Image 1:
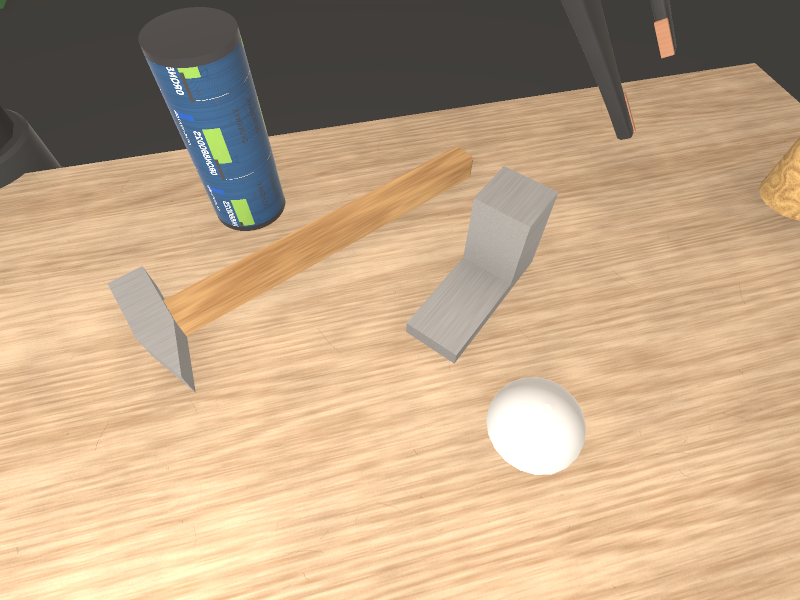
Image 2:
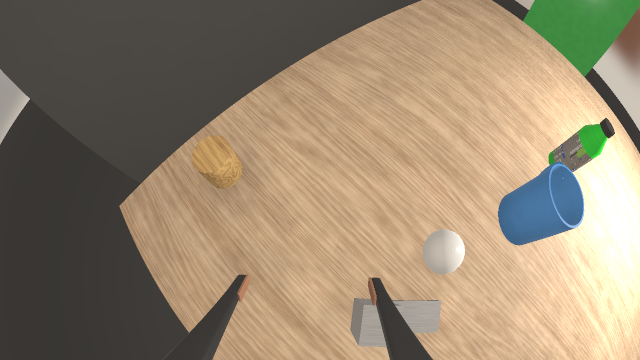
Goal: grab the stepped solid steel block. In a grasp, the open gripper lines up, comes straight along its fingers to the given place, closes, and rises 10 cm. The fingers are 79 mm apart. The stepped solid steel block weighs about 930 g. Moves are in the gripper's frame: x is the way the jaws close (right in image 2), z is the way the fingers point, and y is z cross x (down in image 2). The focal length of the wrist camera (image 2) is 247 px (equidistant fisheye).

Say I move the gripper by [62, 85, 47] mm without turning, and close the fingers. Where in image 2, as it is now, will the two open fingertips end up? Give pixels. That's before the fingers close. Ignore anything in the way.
[335, 320] and [412, 315]

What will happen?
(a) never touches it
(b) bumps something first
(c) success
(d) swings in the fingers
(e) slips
c
